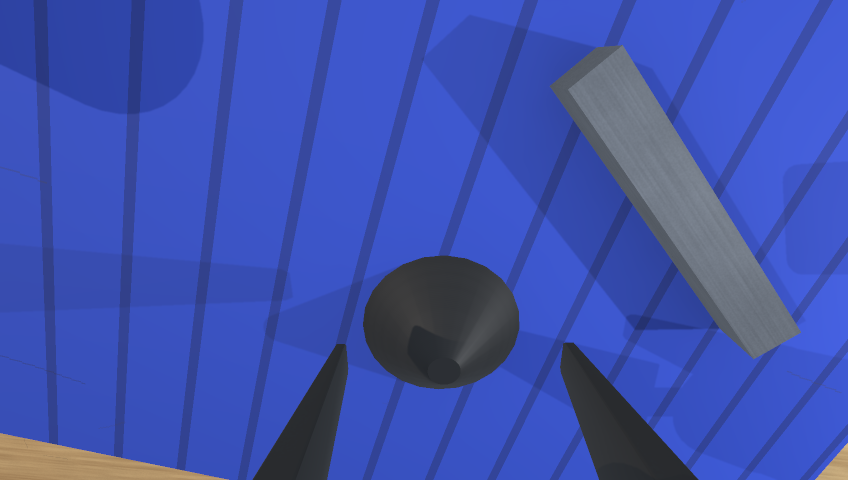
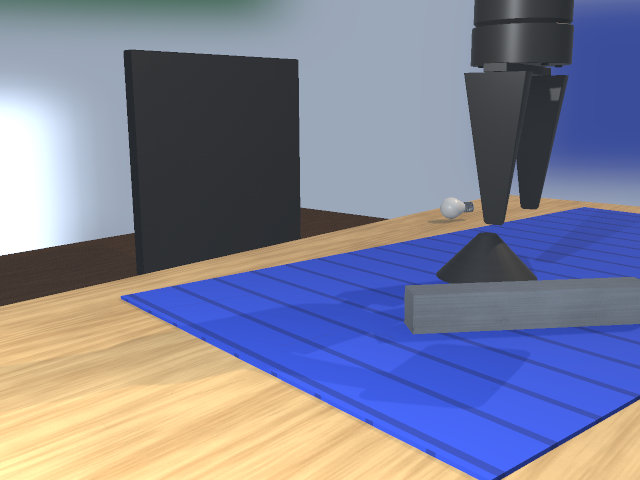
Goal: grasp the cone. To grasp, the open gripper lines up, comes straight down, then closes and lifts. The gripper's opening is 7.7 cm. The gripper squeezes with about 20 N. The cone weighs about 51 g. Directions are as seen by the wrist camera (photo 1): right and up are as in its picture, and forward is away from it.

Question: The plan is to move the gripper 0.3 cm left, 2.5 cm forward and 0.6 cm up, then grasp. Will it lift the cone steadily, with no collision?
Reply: No.

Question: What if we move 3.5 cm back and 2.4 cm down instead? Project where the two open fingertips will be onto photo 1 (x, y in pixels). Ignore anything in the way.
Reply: (325, 476) and (600, 475)
